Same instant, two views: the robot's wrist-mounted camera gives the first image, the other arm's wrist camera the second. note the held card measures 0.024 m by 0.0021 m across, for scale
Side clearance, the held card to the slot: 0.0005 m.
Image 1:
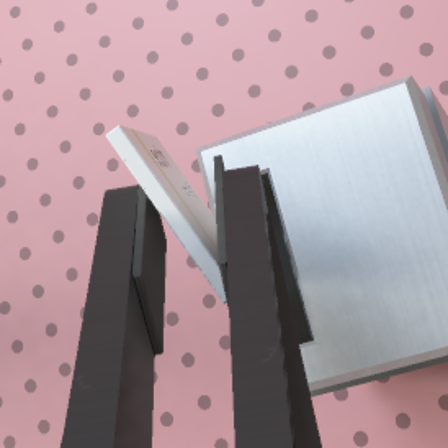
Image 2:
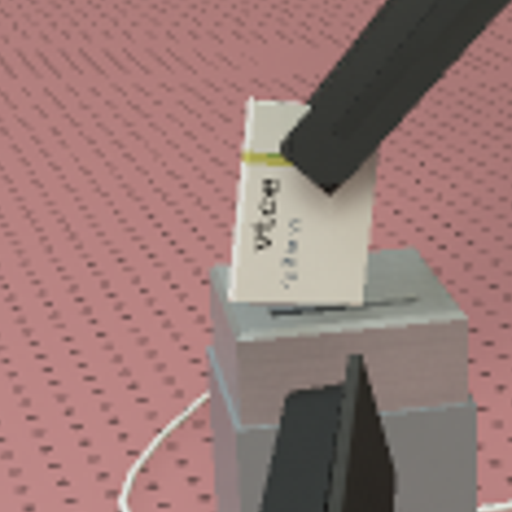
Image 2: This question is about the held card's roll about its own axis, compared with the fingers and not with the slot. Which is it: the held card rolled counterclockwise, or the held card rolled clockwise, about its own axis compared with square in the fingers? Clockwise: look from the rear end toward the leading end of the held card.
counterclockwise

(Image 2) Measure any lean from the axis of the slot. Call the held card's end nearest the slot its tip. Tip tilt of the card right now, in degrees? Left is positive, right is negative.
+8°

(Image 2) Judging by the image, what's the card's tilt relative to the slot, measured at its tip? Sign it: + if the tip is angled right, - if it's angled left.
-8°

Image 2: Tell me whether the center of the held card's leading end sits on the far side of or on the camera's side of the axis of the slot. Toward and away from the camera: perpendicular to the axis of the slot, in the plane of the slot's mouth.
camera's side

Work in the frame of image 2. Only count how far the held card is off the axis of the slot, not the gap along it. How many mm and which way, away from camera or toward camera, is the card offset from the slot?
10.4 mm toward the camera.

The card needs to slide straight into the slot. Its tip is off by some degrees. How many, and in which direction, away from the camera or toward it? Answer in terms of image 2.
13 degrees, toward the camera.

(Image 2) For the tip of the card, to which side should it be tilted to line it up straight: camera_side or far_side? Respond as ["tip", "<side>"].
["tip", "far_side"]

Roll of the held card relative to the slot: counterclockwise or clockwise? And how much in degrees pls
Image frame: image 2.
counterclockwise, 19°
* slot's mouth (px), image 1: (279, 257)
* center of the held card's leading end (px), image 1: (197, 207)
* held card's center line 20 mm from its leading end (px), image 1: (182, 210)
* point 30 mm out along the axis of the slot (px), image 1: (214, 245)
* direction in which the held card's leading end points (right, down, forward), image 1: [0.11, 0.11, 0.99]
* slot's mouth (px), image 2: (345, 304)
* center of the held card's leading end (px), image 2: (295, 303)
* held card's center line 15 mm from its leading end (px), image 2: (305, 211)
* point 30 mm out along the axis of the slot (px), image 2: (341, 132)
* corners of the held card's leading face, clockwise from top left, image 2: (227, 300), (355, 303), (362, 305), (233, 302)
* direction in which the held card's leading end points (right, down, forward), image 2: [-0.12, 0.99, 0.06]
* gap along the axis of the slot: 4.6 mm
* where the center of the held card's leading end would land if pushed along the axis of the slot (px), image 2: (297, 329)
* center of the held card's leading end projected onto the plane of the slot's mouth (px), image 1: (207, 209)

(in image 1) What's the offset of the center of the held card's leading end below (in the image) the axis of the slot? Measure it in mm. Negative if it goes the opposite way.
-4.4

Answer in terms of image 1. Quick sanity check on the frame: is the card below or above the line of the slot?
Above
